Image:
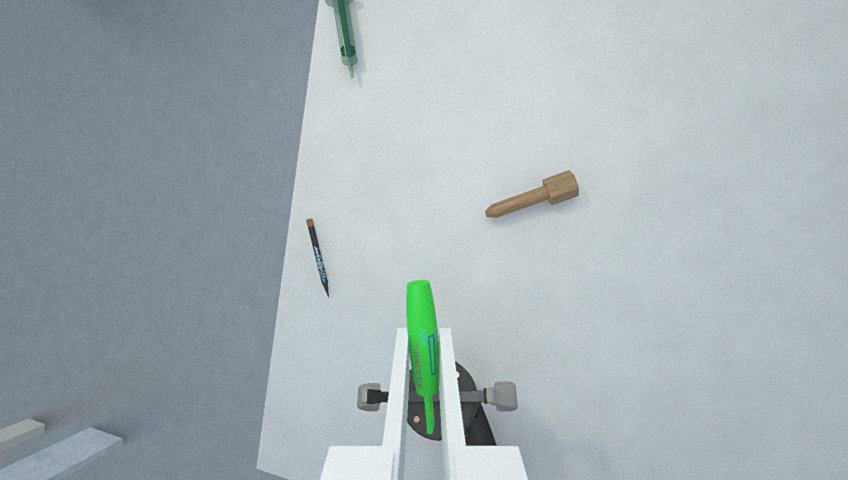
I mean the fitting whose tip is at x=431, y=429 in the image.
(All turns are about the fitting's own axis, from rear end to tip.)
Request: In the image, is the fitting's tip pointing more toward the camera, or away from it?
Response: away

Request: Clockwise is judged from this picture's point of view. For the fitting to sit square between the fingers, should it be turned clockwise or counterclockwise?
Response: counterclockwise
